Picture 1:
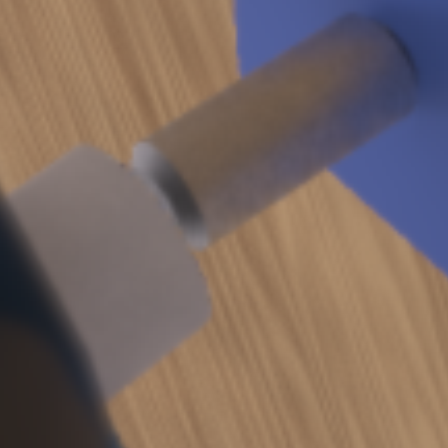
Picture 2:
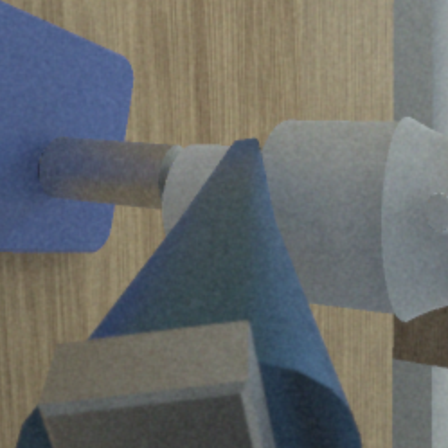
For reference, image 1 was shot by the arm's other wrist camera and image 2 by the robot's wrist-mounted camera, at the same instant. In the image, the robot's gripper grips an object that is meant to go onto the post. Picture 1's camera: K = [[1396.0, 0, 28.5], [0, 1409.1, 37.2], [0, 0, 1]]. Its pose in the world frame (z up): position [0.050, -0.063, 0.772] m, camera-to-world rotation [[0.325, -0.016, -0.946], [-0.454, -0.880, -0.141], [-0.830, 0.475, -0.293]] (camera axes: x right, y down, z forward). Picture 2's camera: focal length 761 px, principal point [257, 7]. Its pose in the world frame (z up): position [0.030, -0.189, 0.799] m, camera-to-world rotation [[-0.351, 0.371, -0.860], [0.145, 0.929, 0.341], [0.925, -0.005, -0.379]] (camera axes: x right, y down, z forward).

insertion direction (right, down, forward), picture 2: [-0.93, 0.00, 0.38]
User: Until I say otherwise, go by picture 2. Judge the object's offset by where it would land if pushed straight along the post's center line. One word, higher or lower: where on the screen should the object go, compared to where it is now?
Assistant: higher
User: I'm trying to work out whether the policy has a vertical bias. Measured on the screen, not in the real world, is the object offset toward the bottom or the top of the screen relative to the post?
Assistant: Bottom
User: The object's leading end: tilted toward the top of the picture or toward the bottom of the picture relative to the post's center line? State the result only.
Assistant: down
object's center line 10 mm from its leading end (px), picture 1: [62, 291]
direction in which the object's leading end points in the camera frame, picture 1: [0.79, -0.53, 0.31]
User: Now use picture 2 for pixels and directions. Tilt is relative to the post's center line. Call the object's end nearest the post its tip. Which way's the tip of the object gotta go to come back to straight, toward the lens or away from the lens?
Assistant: Toward
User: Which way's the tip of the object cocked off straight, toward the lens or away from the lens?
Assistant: Away
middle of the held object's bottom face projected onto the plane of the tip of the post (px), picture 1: [179, 208]
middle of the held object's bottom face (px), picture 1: [140, 233]
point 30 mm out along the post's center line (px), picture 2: [323, 191]
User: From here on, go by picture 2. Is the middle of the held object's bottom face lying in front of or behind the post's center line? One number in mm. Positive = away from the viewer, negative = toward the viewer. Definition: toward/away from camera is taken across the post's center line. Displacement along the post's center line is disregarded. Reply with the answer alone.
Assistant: -4.9
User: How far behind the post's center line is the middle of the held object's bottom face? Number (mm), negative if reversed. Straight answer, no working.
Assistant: -4.9
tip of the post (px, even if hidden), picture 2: [183, 178]
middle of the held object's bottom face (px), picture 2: [191, 200]
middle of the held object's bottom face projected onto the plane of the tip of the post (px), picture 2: [169, 198]
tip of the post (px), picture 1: [154, 206]
